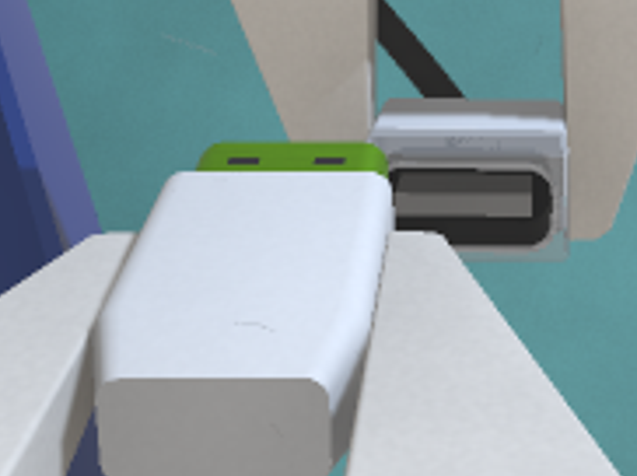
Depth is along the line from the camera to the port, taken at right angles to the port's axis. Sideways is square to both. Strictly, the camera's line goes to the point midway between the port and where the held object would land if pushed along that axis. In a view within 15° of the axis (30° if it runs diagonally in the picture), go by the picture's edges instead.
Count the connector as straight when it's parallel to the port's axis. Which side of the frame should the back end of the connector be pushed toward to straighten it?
Left

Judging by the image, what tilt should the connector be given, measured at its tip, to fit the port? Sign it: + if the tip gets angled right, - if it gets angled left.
5.9°

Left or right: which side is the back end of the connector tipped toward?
Right

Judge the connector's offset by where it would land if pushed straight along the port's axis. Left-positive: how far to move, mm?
-16 mm

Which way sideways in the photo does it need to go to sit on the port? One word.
right

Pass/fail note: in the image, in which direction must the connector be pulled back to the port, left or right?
Right

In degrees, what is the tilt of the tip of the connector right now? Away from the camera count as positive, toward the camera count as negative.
-12.5°

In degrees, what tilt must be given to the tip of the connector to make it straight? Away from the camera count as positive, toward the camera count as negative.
+12.5°
